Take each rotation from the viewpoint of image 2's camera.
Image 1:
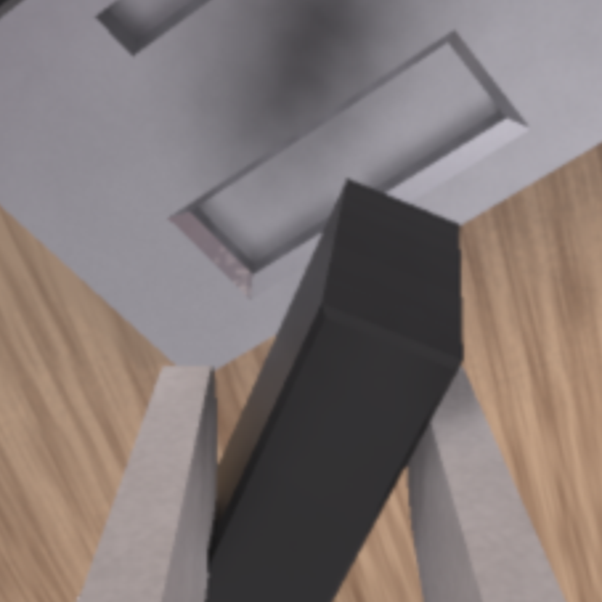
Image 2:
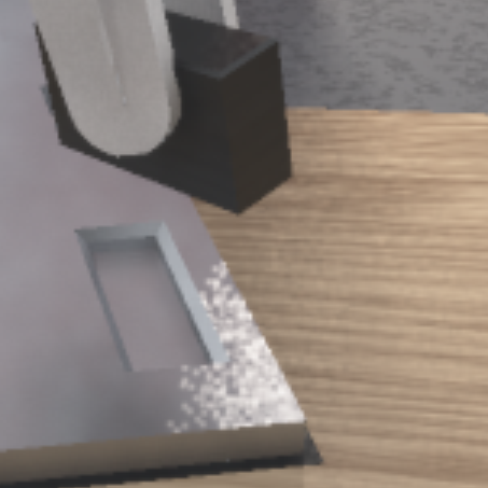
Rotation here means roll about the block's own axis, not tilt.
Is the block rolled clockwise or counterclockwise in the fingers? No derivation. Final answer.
Clockwise
